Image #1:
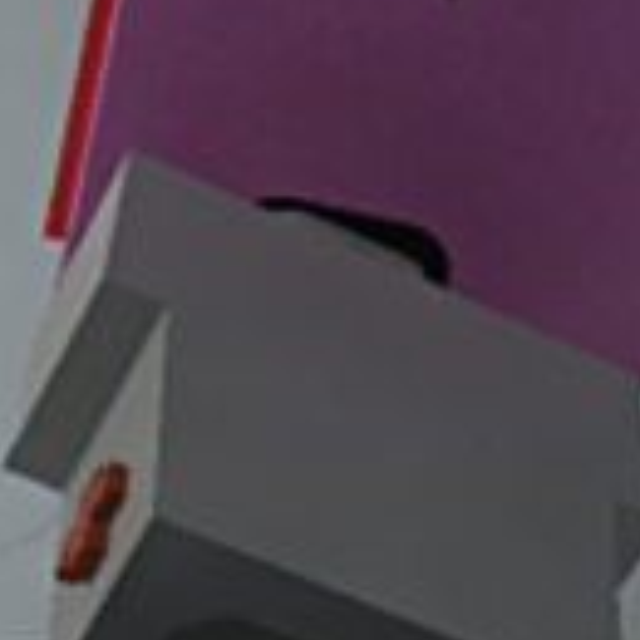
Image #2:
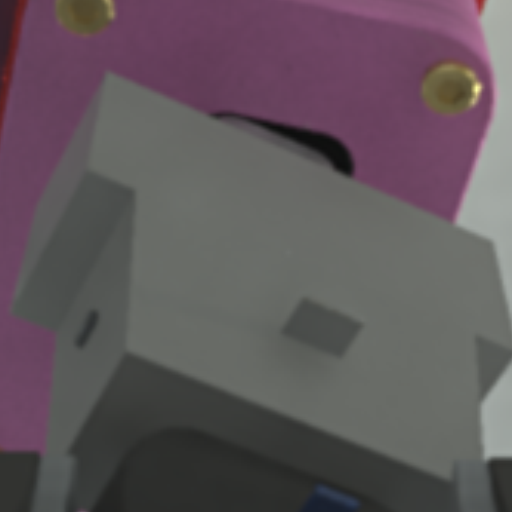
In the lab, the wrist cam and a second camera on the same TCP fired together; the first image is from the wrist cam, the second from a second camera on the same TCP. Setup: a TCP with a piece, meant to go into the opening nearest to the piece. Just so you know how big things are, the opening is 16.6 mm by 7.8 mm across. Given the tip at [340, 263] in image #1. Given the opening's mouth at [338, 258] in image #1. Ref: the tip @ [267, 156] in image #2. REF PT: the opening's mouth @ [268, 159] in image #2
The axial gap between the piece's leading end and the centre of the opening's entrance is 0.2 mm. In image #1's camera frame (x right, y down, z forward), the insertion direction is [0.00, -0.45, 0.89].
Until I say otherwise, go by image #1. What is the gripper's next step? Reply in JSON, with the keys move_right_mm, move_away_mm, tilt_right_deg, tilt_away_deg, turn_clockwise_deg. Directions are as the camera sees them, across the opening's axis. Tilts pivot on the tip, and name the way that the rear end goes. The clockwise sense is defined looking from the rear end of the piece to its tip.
{"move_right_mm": -0.2, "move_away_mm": -0.4, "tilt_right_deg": 0, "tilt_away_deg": 0, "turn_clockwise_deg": -13}
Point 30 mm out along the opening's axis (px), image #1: [335, 497]
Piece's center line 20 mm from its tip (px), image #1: [338, 413]
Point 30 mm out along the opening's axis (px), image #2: [266, 341]
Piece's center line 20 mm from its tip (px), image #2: [266, 270]
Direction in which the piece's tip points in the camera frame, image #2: [0.00, -0.46, 0.89]
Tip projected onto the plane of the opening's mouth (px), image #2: [267, 156]
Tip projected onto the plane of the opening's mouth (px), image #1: [340, 262]
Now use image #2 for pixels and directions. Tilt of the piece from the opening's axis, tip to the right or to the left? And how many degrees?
0°
